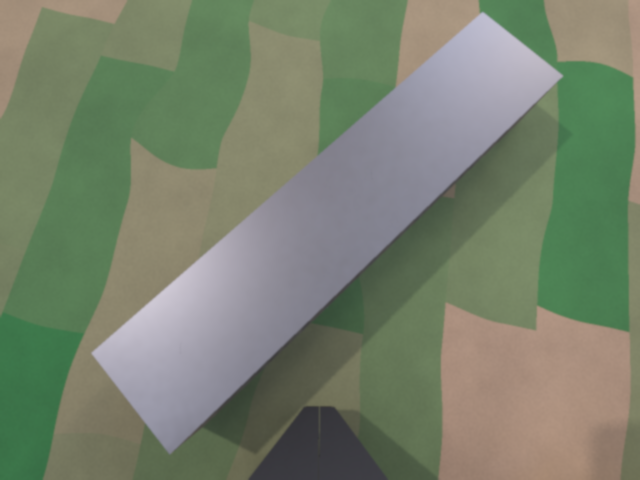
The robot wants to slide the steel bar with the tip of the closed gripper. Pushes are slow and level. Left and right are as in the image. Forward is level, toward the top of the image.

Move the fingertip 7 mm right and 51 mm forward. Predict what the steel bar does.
It slides, and turns clockwise by about 10° (seen from above).
